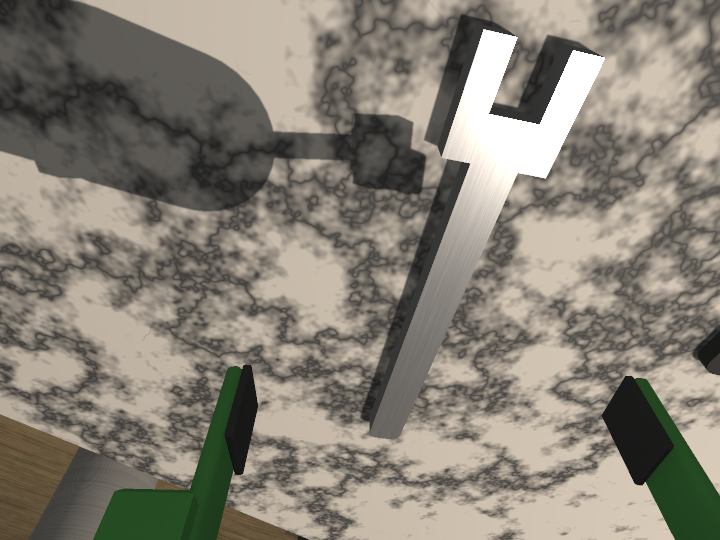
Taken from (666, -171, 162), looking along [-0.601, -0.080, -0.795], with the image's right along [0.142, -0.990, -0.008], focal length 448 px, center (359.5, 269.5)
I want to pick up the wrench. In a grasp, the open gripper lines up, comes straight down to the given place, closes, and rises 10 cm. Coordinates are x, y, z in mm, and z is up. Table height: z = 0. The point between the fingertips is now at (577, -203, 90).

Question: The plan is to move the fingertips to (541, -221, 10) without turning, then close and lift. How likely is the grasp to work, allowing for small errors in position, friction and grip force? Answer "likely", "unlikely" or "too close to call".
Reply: too close to call

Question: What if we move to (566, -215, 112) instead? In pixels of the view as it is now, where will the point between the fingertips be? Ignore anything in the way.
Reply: (487, 500)

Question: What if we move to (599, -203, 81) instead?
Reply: (452, 300)
